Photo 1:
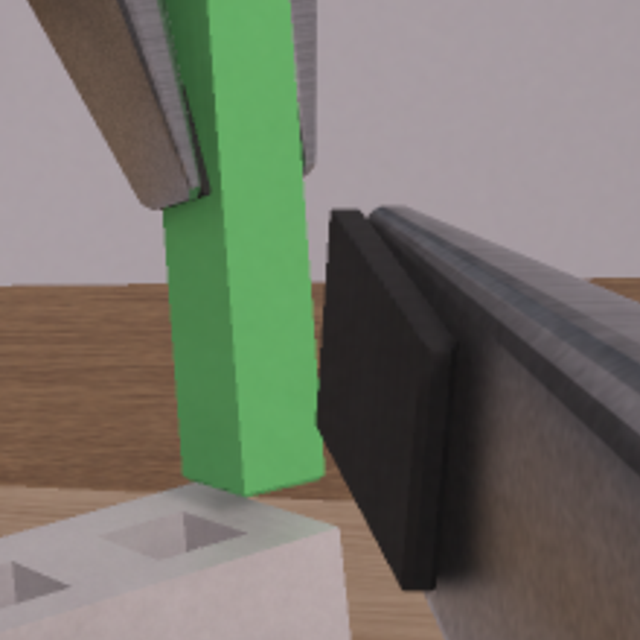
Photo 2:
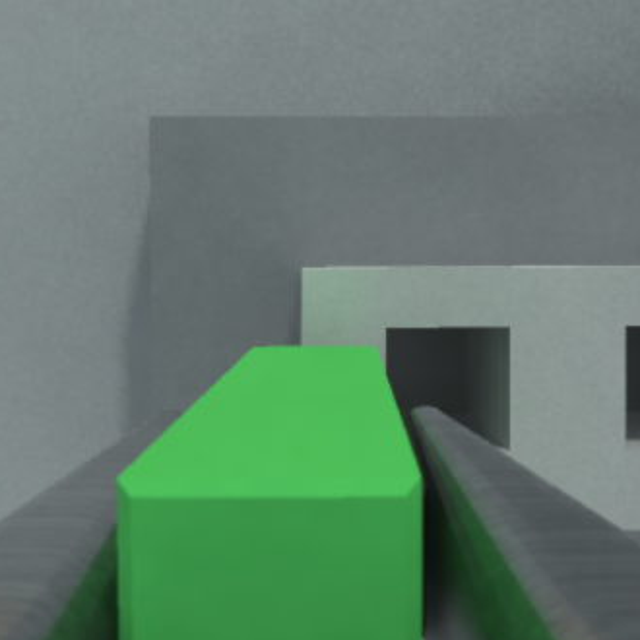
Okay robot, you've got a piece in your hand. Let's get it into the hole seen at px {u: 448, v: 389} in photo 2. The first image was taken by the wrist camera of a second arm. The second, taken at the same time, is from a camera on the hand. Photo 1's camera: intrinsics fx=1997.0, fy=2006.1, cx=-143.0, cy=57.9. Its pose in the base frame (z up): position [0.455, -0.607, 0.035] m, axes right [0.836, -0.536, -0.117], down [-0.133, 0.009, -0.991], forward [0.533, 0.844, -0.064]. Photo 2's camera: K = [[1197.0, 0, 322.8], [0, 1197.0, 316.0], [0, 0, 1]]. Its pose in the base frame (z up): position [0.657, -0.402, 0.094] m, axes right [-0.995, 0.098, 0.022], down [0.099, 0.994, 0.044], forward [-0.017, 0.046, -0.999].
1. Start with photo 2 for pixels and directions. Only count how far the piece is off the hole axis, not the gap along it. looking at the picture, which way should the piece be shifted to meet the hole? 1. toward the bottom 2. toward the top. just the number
2

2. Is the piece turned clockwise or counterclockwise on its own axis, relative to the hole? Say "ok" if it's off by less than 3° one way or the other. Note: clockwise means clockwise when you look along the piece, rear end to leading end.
ok

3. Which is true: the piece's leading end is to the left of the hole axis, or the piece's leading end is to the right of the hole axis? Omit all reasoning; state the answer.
Left

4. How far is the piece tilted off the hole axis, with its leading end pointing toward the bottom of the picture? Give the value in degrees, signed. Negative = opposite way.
-0.3

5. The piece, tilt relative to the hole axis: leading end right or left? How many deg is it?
2.3° right

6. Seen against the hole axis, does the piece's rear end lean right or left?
Left
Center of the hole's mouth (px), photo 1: (171, 534)
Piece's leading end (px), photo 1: (253, 480)
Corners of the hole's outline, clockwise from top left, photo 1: (96, 536), (182, 511), (248, 533), (159, 560)
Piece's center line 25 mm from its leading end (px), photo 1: (240, 315)
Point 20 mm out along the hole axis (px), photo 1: (156, 400)
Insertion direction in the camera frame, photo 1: [0.12, 0.99, 0.06]
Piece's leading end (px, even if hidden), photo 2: (315, 406)
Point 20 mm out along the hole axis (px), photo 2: (471, 408)
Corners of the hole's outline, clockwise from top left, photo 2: (385, 327), (510, 326), (510, 450), (386, 451)
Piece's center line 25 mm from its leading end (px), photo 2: (309, 436)
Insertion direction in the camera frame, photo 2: [-0.02, -0.04, 1.00]
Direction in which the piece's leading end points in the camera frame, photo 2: [0.02, -0.05, 1.00]
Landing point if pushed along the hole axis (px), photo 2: (314, 402)
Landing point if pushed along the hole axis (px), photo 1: (256, 505)
